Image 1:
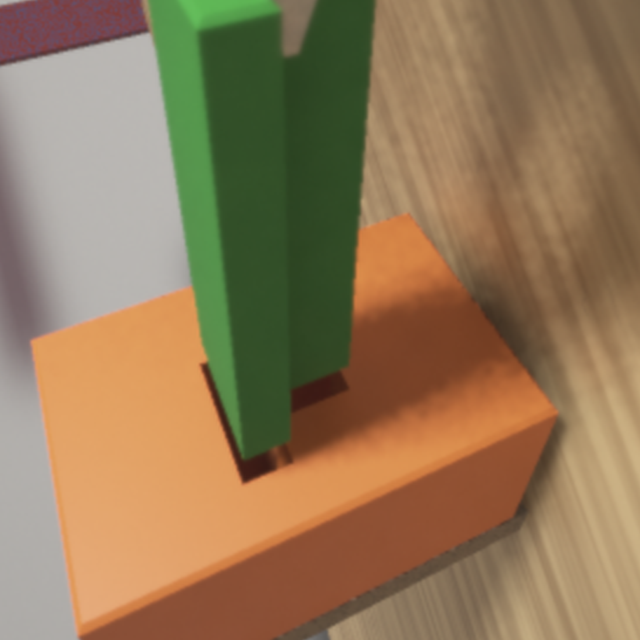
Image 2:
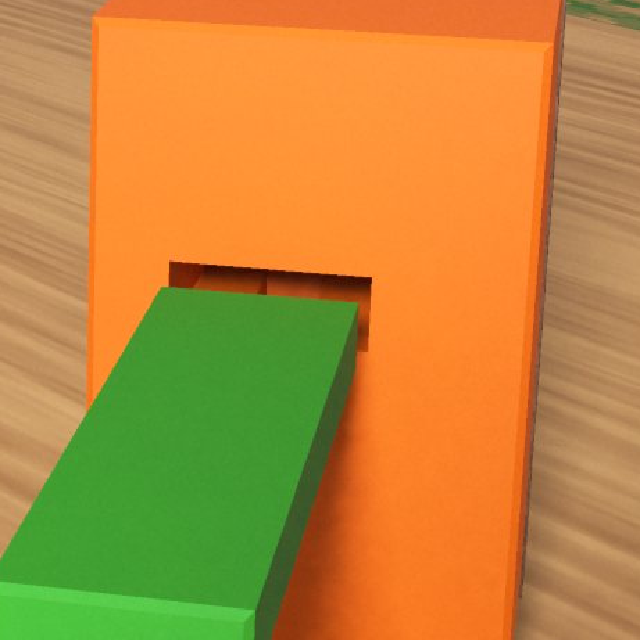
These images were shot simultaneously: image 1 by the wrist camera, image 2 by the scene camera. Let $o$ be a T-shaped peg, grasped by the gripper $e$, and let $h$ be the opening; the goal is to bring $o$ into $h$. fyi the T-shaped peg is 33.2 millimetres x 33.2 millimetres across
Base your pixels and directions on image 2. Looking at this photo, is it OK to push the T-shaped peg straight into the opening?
Yes. It's lined up and straight, so push it straight in.
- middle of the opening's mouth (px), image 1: (281, 395)
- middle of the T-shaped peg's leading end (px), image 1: (282, 376)
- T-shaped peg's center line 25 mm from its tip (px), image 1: (280, 318)
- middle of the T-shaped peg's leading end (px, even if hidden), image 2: (256, 384)
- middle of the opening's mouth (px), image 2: (266, 364)
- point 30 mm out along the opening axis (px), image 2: (239, 427)
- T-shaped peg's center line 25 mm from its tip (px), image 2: (234, 439)
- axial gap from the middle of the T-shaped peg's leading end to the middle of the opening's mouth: 0.93 cm
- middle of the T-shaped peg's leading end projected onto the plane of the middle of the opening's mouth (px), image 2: (264, 366)
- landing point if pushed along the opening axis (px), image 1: (283, 395)

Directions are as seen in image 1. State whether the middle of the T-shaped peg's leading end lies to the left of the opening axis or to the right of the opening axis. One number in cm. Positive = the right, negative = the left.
0.04

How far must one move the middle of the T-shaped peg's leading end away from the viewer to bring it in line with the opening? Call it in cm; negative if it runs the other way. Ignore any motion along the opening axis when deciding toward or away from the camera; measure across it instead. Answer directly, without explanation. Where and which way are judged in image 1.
0.01

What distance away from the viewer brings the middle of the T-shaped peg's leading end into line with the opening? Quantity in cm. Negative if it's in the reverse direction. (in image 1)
0.01
